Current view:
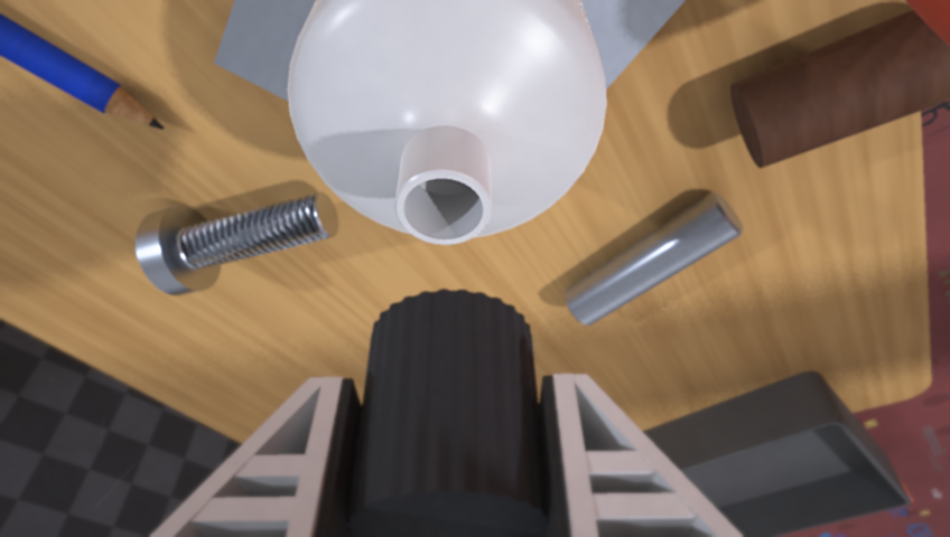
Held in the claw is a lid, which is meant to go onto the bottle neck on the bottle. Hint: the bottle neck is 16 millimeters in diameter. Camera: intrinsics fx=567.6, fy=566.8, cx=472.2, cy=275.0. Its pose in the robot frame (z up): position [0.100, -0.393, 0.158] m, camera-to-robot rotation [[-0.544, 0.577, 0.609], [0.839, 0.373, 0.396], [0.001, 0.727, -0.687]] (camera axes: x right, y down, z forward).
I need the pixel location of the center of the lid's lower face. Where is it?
(451, 339)
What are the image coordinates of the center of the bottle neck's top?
(443, 210)
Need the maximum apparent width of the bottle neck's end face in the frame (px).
97
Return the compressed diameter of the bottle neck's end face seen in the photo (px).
74
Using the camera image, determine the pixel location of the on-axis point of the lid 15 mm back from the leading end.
(450, 447)
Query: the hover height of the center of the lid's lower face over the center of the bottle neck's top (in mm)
27
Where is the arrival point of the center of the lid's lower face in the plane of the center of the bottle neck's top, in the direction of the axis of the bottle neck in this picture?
(455, 209)
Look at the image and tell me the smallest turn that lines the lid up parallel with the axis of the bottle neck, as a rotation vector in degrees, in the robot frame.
[2, -1, 0]
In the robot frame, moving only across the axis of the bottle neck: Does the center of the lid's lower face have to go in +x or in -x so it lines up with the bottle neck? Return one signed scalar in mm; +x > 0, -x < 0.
1
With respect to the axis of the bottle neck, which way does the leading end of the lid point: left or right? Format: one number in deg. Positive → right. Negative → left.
-1
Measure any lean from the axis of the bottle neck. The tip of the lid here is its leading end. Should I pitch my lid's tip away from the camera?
Yes.
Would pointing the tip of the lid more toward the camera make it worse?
Yes
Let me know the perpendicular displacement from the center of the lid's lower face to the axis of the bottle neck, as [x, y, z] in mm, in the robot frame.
[1.4, -1.5, 0.0]
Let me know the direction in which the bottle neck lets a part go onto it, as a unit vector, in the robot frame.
[0.00, 0.00, -1.00]
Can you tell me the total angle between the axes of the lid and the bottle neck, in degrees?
2
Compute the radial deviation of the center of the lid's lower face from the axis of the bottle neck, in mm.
2
